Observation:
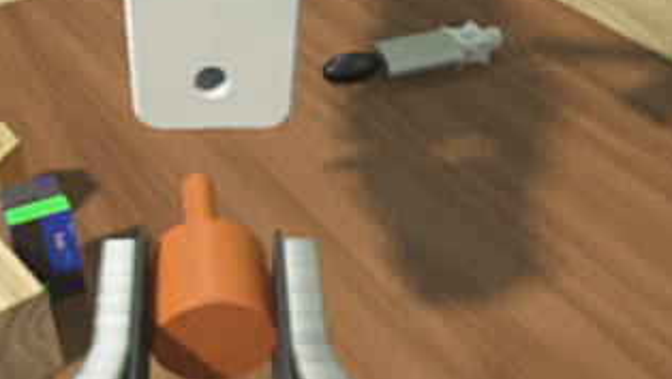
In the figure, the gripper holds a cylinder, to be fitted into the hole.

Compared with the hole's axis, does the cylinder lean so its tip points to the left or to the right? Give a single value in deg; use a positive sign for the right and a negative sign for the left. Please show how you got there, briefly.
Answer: Tip at [196, 175]
30 mm back along its center line: [212, 321]
If it were straight, that would be at [198, 322]
The difference has a component of 14.6 px to the right
At about 7.82 px/mm, that's 14.6 / 7.82 = 1.9 mm
Its tail end leans asin(1.9 / 30) = 4° that way, so its tip points to the left
So: -4
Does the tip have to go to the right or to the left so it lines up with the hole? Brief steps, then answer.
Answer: Tip at [196, 175], hole at [212, 82]
Gap along the axis ≈ 25.9 mm
Pushed straight in, it lands at [195, 81]
Its miss has a component of 16.1 px to the left
Scale that way ≈ 5.74 px/mm
Offset = 16.1 / 5.74 = 2.8 mm
So: right
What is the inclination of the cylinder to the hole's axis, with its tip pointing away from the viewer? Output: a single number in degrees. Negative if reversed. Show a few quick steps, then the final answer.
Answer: If it were straight, the cylinder would be seen about 38° from end-on
It's seen about 38° from end-on
Its tail end leans 38 - 38 = 0°
So: 0
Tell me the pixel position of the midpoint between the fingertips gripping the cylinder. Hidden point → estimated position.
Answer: [210, 273]
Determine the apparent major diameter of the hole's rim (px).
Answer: 31 px
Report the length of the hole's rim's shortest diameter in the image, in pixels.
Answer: 27 px
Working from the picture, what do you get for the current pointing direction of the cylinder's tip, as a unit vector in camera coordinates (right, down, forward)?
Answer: [-0.09, -0.73, 0.68]
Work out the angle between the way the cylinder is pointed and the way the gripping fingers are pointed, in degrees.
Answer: 6°
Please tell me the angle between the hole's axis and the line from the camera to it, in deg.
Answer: 32°
